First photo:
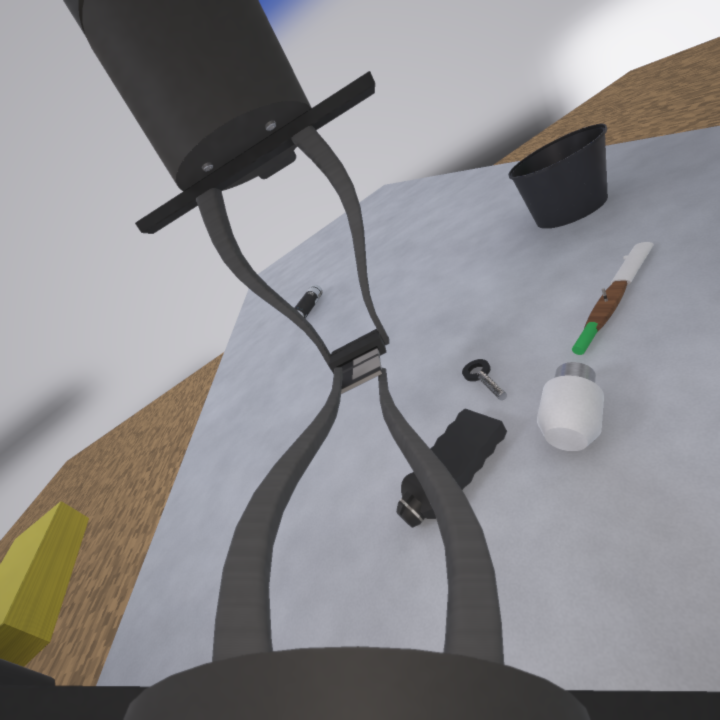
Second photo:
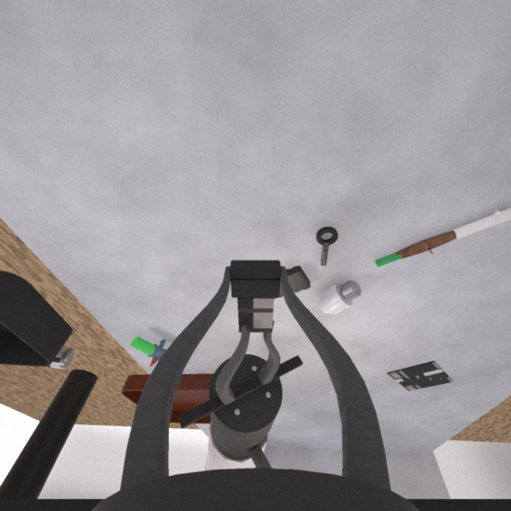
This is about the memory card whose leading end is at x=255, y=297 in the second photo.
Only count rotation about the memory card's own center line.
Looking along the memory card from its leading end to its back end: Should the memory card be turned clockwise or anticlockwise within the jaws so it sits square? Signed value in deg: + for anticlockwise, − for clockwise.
29
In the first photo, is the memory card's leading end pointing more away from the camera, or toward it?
away
